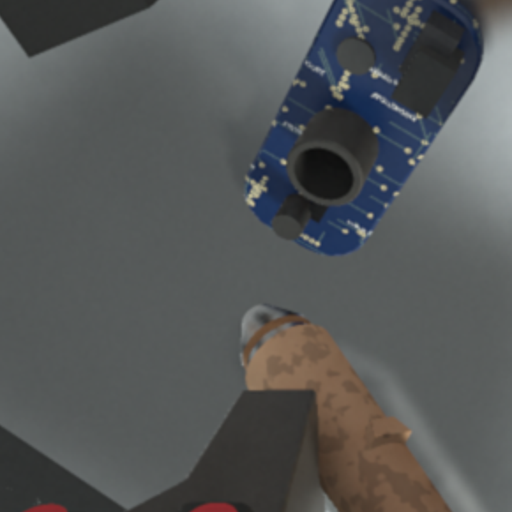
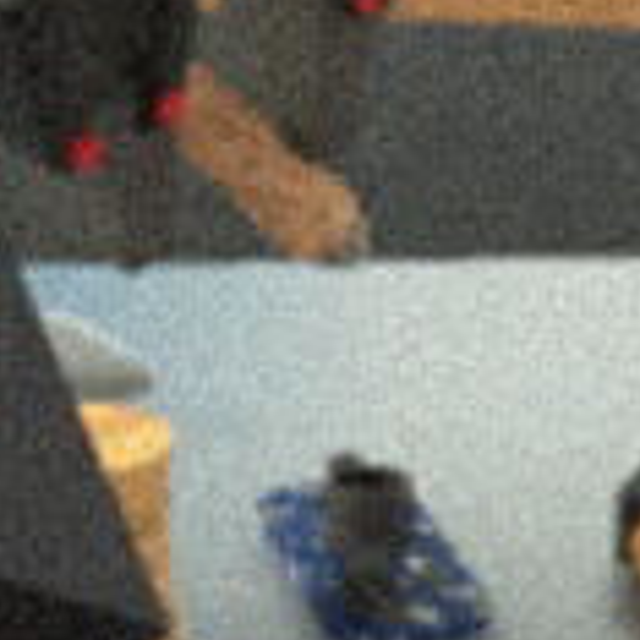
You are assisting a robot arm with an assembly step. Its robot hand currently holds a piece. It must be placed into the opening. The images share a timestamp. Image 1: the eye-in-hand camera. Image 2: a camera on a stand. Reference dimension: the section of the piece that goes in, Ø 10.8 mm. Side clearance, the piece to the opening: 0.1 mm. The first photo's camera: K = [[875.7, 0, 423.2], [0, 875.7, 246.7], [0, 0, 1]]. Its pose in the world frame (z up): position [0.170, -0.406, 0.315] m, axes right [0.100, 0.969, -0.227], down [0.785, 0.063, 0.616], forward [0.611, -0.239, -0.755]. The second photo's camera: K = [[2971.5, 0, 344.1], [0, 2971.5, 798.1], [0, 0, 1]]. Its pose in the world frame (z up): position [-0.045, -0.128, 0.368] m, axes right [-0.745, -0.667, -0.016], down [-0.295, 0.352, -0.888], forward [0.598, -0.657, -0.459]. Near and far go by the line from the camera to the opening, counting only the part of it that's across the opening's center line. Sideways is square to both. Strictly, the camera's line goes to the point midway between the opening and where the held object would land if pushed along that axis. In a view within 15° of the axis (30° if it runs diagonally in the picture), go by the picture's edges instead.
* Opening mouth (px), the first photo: (323, 174)
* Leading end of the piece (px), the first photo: (258, 318)
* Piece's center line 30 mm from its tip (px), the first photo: (364, 467)
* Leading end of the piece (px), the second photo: (355, 256)
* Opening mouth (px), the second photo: (368, 479)
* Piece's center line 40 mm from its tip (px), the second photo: (197, 111)
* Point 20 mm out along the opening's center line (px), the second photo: (367, 360)
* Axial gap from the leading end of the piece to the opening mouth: 37.4 mm
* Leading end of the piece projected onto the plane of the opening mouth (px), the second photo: (358, 484)
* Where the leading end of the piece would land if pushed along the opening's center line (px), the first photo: (337, 173)
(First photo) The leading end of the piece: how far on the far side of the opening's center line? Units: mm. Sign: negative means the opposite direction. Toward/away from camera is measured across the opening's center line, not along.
-1.6
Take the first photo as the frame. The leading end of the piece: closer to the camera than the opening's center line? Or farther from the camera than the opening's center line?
Closer
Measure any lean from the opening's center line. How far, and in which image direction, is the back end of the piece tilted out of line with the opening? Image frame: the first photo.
41.5° to the right
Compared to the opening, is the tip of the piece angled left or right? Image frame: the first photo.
Left.
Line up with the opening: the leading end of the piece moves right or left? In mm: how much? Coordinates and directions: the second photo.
Right, 1.6 mm
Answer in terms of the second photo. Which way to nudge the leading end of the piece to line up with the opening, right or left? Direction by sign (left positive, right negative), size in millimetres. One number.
-1.6
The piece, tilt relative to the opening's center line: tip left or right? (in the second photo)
Right
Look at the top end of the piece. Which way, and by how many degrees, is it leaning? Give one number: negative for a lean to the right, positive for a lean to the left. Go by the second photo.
+34.1°
